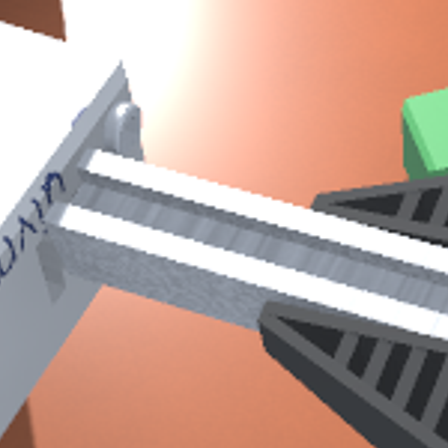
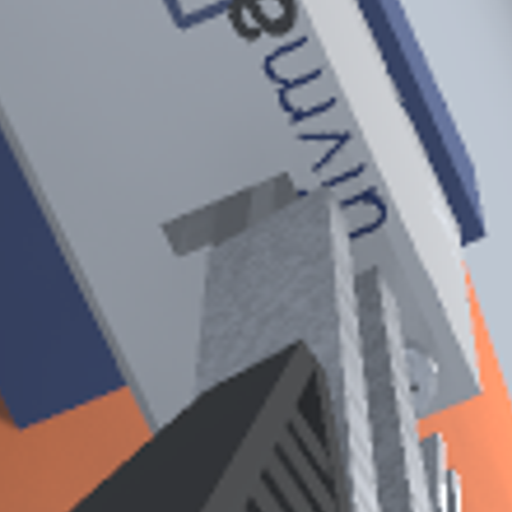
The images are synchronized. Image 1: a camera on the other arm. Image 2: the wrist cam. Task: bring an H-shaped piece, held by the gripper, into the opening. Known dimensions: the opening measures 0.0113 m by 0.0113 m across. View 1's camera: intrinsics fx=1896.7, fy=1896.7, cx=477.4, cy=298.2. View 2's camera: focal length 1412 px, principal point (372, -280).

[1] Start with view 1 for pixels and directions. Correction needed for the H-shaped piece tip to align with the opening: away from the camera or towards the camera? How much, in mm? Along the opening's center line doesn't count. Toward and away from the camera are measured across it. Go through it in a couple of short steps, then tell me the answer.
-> View 1: tip at (78, 211), opening at (68, 243)
View 2: tip at (301, 273), opening at (252, 258)
Let g be the gap along the axis, d the offset away from view 1's camera, and s the offset downward in view 1
s ≈ -4.0 mm
In view 1 it looks -0.1 mm out along the axis: 0.9 g + 0.43 d = -0.1
In view 2 it looks 0.6 mm out along the axis: 0.47 g + 0.8 d - 0.36 s = 0.6
Solving: g = 0.5 mm, d = -1.4 mm
Answer: 1.4 mm away

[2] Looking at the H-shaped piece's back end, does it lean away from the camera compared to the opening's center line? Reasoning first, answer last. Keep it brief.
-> If it were straight, the H-shaped piece would be seen about 65° from end-on
It's seen about 61° from end-on
Its back end leans 65 - 61 = 4° towards the camera, so its tip points away from the camera
Answer: no

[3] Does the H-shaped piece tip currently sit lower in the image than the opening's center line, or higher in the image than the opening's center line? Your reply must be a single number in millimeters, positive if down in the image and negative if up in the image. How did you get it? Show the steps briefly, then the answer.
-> Tip at (78, 211), opening at (68, 243)
Gap along the axis ≈ 0.5 mm
Pushed straight in, it lands at (74, 210)
Its miss has a component of 33.4 px up in the image
Scale that way ≈ 8.38 px/mm
Offset = 33.4 / 8.38 = 4.0 mm
Answer: -4.0

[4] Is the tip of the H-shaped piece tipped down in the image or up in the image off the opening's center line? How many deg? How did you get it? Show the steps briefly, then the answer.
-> Tip at (78, 211)
30 mm back along its center line: (304, 277)
If it were straight, that would be at (306, 287)
The difference has a component of 8.5 px up in the image
At about 8.7 px/mm, that's 8.5 / 8.7 = 1.0 mm
Its back end leans asin(1.0 / 30) = 2° that way, so its tip points down in the image
Answer: 2° down

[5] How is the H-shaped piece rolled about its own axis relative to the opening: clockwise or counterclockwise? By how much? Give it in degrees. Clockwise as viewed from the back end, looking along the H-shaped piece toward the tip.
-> 6° counterclockwise

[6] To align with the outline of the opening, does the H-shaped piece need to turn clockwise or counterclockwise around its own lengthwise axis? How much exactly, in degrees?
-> 6° clockwise

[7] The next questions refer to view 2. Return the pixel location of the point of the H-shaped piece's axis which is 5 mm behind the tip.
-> (303, 303)

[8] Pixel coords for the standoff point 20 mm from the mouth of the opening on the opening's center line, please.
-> (229, 405)

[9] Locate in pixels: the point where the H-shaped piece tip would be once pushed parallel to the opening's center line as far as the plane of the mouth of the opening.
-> (302, 269)

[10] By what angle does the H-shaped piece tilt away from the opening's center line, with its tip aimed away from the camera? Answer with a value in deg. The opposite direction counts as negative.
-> 2

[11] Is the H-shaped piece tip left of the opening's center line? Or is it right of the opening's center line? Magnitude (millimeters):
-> 4.2 mm right
